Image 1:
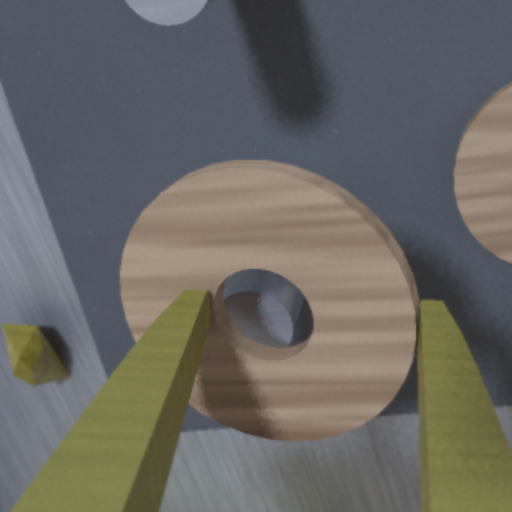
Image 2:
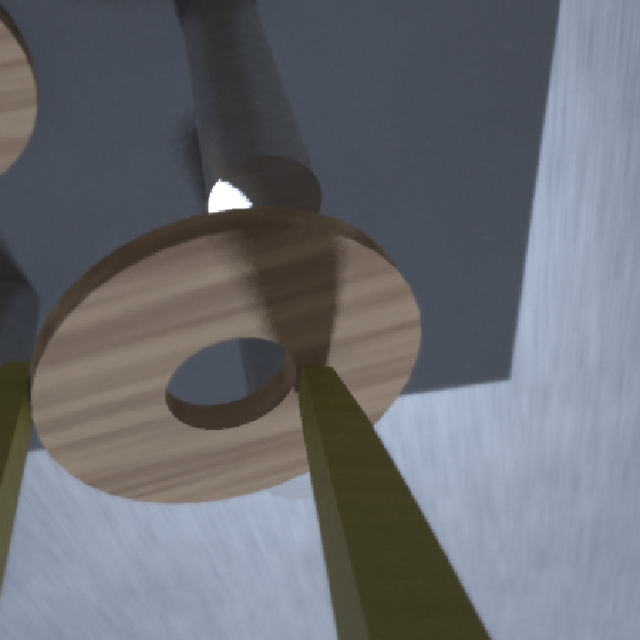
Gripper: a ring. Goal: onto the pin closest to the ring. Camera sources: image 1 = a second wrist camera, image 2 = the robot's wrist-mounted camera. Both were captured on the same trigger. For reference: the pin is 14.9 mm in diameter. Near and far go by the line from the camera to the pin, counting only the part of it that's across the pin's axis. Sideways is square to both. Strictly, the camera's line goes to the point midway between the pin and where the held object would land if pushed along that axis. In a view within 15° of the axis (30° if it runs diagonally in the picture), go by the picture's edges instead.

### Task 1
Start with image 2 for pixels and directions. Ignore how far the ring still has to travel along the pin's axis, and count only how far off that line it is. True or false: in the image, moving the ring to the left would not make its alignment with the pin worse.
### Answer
False

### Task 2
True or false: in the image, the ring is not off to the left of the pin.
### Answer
False

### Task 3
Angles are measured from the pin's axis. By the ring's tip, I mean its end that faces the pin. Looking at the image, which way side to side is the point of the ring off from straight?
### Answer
Left

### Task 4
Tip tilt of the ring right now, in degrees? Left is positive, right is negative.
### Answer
+9°

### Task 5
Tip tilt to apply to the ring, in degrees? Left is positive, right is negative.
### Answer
-9°

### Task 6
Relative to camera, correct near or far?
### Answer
Near

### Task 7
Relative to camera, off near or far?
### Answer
Far
